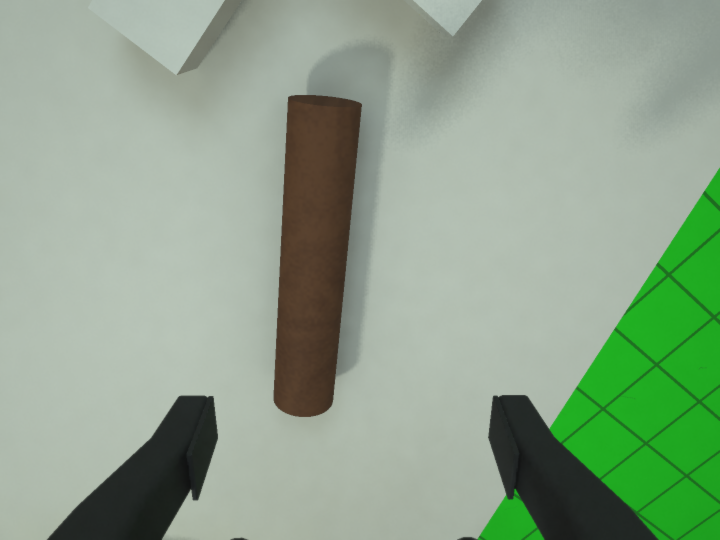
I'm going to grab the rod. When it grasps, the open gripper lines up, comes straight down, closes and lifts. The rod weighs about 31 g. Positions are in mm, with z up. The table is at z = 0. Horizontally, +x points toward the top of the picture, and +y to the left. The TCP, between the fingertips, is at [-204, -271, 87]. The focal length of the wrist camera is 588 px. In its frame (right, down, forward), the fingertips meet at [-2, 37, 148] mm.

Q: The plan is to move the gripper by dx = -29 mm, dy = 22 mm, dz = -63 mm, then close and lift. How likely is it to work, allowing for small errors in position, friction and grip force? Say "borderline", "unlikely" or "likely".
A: unlikely

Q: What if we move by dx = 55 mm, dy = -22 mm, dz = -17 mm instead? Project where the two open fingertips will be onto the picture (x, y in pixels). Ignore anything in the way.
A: [302, 183] and [588, 184]

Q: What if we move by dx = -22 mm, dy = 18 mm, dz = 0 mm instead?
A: [154, 486] and [414, 485]
